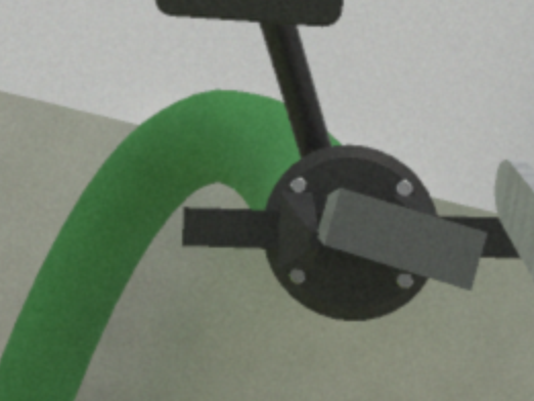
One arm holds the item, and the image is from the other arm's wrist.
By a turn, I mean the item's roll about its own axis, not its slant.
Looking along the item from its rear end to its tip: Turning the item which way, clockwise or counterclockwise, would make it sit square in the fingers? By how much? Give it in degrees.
clockwise, 16 degrees
